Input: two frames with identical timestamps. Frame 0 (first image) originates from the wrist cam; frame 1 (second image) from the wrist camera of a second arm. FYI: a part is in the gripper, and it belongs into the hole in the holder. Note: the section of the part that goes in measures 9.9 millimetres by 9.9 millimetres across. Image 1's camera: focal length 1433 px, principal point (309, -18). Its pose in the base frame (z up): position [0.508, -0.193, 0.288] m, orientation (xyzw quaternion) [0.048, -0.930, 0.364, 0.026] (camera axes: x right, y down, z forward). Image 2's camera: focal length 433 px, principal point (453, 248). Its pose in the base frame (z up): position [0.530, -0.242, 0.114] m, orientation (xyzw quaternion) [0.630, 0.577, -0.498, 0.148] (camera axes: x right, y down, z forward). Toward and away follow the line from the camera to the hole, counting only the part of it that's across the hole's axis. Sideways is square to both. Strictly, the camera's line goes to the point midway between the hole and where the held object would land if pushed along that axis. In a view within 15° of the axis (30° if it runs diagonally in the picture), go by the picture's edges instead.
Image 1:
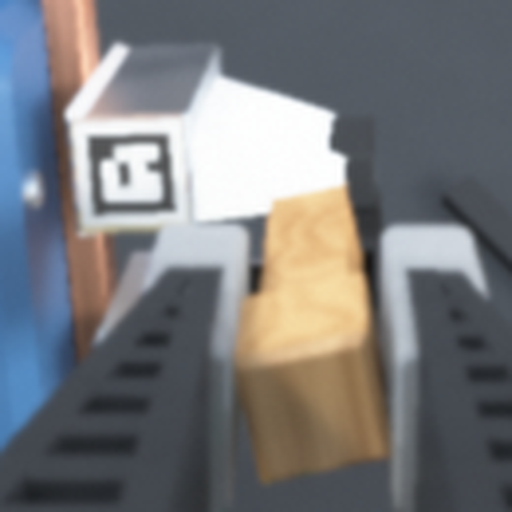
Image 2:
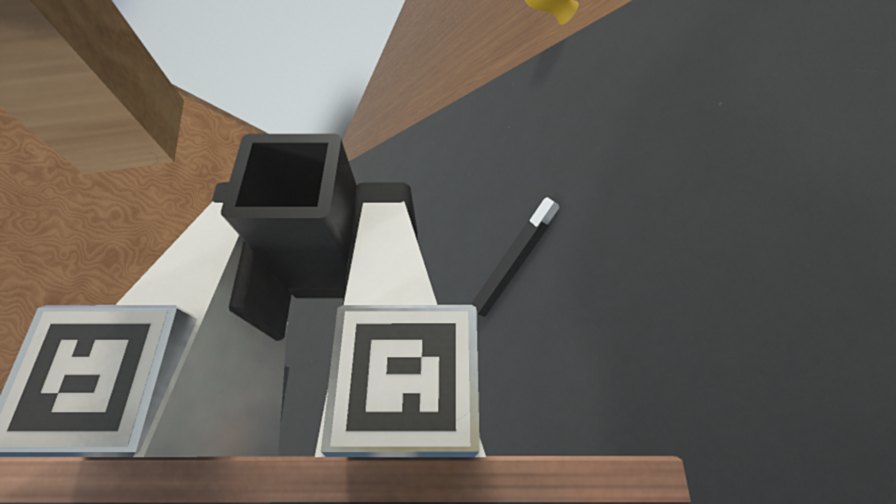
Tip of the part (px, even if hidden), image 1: (315, 223)
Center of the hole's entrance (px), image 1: (335, 289)
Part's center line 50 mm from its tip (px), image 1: (313, 404)
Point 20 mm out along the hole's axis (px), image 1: (336, 353)
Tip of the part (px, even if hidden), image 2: (139, 138)
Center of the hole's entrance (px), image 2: (283, 173)
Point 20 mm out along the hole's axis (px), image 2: (214, 51)
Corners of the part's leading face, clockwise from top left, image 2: (108, 116), (181, 107), (172, 162), (93, 172)
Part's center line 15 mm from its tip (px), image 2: (31, 23)
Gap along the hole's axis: 9.5 mm
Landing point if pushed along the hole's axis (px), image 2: (182, 185)
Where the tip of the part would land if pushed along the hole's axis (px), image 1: (315, 199)

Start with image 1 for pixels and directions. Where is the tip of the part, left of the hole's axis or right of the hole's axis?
Left

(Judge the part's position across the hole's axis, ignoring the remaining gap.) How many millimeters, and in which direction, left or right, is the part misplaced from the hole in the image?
2.7 mm, left

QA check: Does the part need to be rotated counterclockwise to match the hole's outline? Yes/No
No

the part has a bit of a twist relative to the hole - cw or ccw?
ccw

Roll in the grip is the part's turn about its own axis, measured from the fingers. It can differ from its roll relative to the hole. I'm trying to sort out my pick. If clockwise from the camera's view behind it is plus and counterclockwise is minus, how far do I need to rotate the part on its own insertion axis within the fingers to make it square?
13.3°

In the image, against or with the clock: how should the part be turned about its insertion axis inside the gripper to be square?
with the clock

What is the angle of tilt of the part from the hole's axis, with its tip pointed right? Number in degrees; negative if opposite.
0.0

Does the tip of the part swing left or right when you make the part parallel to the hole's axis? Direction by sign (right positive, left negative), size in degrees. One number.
0.0

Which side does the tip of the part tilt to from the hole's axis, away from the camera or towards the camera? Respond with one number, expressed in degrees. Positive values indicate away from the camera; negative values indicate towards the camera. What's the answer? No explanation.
0.0

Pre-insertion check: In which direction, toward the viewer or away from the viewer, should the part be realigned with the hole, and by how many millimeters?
Away from the viewer, 13.6 mm

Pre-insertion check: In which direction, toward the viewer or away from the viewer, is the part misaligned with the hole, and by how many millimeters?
Toward the viewer, 13.6 mm
